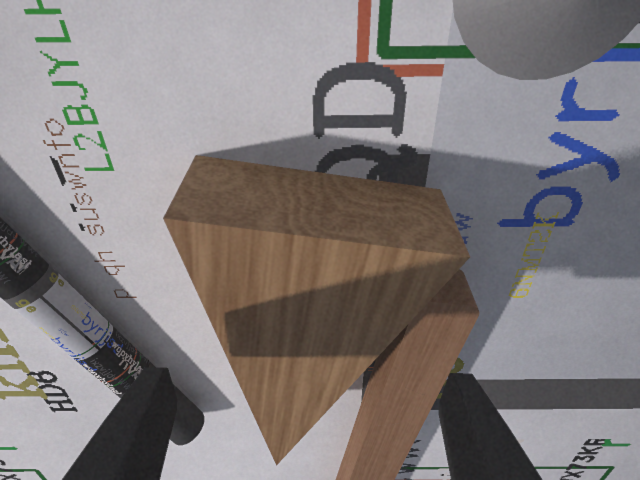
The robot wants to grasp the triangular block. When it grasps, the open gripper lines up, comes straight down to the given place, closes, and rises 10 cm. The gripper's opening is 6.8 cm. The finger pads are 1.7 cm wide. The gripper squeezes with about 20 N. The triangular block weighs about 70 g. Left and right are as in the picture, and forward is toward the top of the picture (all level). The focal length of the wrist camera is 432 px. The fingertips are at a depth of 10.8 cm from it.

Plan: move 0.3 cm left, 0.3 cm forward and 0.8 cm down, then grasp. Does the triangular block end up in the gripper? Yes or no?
No

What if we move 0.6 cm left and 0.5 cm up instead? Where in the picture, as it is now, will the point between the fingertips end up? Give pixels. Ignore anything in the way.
(283, 403)

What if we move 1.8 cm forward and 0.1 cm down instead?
(307, 335)
